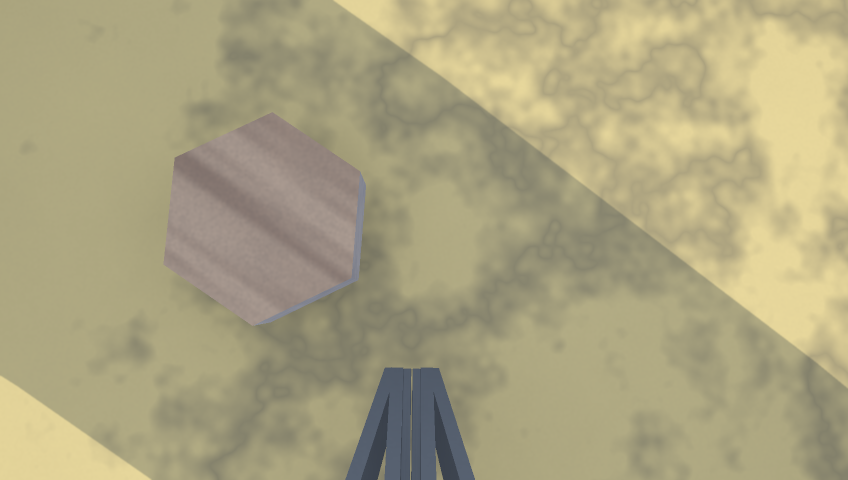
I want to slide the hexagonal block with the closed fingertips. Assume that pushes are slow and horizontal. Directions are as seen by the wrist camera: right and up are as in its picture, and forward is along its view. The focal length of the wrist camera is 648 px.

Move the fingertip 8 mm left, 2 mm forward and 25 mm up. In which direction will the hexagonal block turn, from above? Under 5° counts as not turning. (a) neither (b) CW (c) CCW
c
